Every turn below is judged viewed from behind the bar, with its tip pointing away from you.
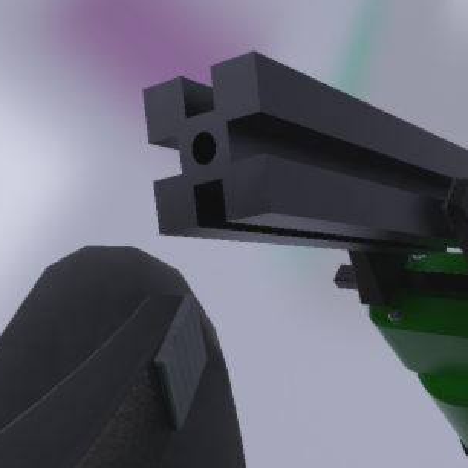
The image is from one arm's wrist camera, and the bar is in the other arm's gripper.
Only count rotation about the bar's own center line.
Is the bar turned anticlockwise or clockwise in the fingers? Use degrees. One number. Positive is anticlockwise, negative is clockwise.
-11
